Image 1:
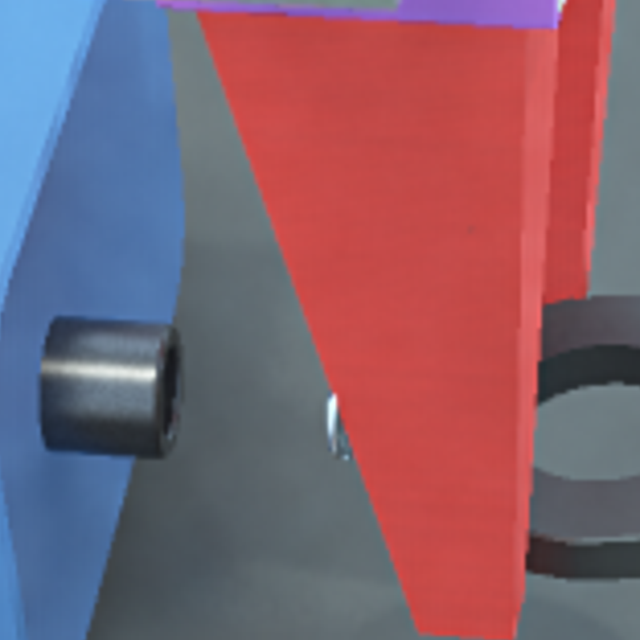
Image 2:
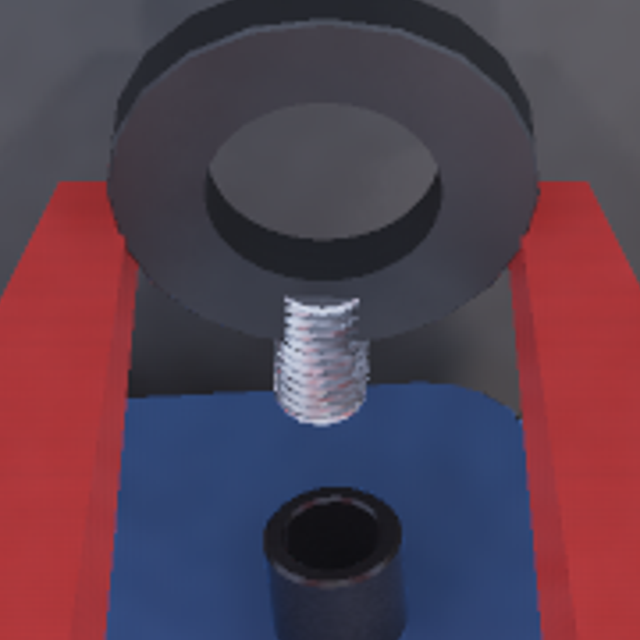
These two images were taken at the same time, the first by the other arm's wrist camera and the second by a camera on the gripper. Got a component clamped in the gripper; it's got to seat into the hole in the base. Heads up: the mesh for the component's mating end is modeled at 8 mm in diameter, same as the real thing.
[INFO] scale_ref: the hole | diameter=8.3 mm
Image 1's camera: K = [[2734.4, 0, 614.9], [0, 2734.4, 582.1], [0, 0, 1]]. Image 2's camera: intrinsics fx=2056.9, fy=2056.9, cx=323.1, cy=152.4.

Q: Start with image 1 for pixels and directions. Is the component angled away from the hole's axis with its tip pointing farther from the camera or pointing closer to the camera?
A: farther

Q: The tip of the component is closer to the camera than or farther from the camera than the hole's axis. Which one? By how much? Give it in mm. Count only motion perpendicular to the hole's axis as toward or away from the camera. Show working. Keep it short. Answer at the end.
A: Image 1: tip at [338, 417], hole at [171, 391]
Image 2: tip at [320, 392], hole at [331, 532]
Let g be the gap along the axis, d the offset away from image 1's camera, and s the offset downward in image 1
s ≈ 1.2 mm
In image 1 it looks 15.0 mm out along the axis: 0.98 g + 0.18 d = 15.0
In image 2 it looks 0.2 mm across the axis (right is positive): -0.69 d + 0.73 s = 0.2
Solving: g = 15.1 mm, d = 1.0 mm
=> farther, 1.0 mm

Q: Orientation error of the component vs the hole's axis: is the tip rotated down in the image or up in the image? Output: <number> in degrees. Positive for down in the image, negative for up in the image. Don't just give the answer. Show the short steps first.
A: Tip at [338, 417]
20 mm back along its center line: [556, 428]
If it were straight, that would be at [559, 432]
The difference has a component of 4.2 px up in the image
At about 11.19 px/mm, that's 4.2 / 11.19 = 0.4 mm
Its rear end leans asin(0.4 / 20) = 1° that way, so its tip points down in the image
=> 1
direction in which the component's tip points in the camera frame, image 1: [-0.99, -0.06, 0.15]
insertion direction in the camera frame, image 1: [-1.00, -0.07, 0.02]
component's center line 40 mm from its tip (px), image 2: [325, 11]
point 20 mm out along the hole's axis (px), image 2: [314, 359]
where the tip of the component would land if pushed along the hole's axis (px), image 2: [332, 520]
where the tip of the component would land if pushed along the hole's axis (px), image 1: [172, 405]

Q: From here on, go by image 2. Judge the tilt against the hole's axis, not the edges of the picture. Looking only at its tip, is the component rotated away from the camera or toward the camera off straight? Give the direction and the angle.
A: Away from the camera, 6°

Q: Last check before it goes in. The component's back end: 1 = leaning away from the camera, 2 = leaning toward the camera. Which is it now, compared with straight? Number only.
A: 2
